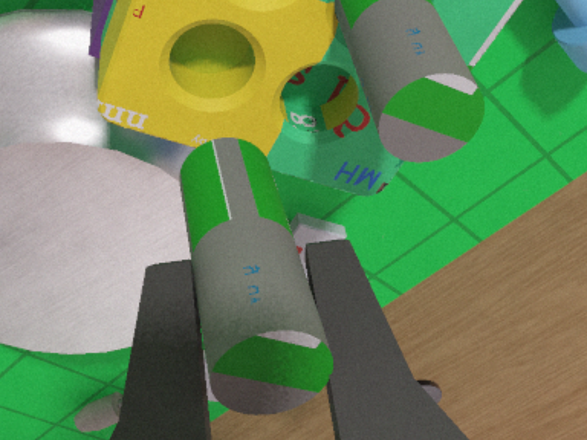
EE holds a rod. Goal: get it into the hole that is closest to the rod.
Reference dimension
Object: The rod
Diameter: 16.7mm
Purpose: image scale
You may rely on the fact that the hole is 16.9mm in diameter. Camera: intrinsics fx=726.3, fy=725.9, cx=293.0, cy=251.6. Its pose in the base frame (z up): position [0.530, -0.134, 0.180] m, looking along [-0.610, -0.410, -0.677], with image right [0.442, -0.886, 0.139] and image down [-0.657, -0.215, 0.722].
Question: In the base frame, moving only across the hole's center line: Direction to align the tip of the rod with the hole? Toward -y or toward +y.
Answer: +y
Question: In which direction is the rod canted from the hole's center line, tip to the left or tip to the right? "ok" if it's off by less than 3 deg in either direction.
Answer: left
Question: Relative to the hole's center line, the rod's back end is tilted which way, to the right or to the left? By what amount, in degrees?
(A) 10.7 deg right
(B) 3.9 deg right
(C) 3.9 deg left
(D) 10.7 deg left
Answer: B
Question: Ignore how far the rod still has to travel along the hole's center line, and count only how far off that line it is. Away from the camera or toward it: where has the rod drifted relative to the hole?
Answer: Away from it
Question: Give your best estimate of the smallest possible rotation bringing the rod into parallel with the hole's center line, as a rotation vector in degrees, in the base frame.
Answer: [0, -8, 0]
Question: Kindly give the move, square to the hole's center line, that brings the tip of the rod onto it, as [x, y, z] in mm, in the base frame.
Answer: [7.4, 3.8, 0.0]
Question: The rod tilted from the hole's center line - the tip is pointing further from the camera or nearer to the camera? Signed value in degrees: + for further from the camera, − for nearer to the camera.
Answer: +6.5
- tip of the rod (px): [225, 177]
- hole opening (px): [213, 68]
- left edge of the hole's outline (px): [169, 72]
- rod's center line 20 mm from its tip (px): [241, 246]
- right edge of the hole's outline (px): [256, 64]
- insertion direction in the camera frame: [-0.14, -0.72, 0.68]
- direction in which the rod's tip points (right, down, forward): [-0.20, -0.63, 0.75]
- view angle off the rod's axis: 34.5 deg
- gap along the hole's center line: 23 mm
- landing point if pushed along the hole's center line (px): [217, 103]
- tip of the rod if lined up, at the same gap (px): [221, 140]
